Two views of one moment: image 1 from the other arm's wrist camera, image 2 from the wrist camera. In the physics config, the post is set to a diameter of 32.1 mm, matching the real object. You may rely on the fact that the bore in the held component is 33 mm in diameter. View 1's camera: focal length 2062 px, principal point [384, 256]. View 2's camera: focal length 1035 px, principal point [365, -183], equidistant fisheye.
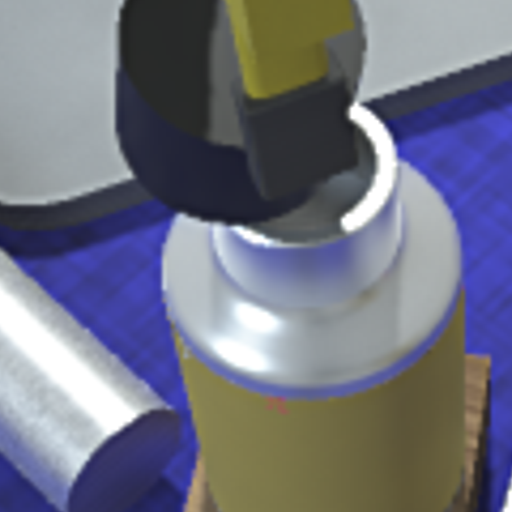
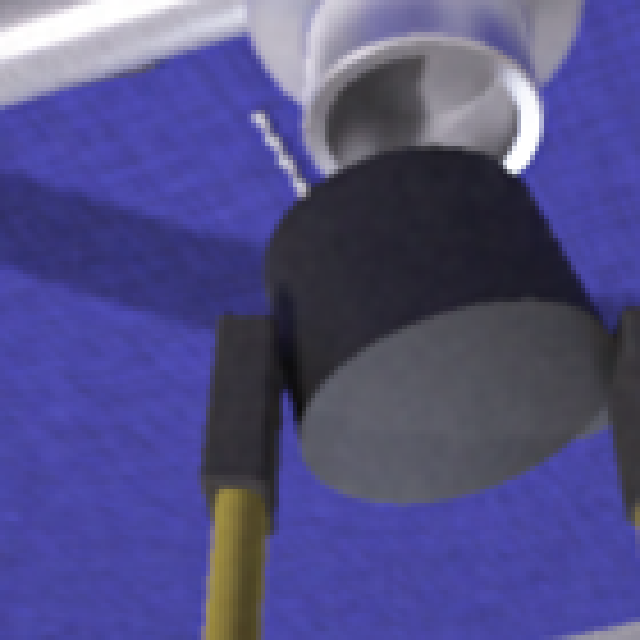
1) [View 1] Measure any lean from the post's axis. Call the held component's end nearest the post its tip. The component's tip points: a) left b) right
a
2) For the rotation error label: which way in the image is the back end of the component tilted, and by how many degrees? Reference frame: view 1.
Right, 8°
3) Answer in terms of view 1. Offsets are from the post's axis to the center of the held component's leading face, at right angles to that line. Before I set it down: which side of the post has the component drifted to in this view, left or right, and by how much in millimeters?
Left, 10.0 millimeters
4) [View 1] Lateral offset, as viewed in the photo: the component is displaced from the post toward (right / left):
Left
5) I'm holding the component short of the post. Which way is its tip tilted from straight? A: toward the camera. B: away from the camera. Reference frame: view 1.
B
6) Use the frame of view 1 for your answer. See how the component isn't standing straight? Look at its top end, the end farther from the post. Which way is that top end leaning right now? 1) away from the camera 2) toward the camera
2
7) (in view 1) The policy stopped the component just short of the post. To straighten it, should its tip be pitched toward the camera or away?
Its tip should be pitched toward the camera.
